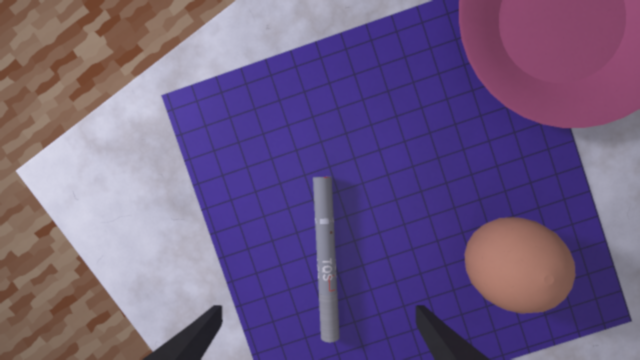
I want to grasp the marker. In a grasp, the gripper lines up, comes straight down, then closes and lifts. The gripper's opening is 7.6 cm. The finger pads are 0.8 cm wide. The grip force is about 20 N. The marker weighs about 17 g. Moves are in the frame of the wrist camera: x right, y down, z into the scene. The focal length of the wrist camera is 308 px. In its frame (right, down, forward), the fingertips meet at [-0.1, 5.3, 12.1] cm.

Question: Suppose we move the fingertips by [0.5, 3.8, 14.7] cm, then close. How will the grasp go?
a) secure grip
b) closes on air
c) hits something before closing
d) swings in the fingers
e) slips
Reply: a

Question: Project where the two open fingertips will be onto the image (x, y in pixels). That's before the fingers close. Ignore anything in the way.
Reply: [281, 284] and [368, 284]

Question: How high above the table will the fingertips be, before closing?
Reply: 0.8 cm

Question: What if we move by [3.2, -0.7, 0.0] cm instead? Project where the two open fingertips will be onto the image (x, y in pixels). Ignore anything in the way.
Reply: [303, 295] and [497, 295]

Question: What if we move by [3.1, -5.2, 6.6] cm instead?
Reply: [307, 181] and [433, 180]

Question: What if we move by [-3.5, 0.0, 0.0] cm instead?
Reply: [133, 313] and [325, 314]

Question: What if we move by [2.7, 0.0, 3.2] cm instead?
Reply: [297, 286] and [450, 285]

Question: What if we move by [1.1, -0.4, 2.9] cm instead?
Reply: [263, 279] and [419, 278]

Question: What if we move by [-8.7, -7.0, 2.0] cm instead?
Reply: [49, 143] and [212, 141]

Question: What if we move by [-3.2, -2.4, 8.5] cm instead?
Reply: [215, 222] and [328, 222]

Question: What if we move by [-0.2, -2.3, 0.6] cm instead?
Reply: [223, 253] and [407, 253]
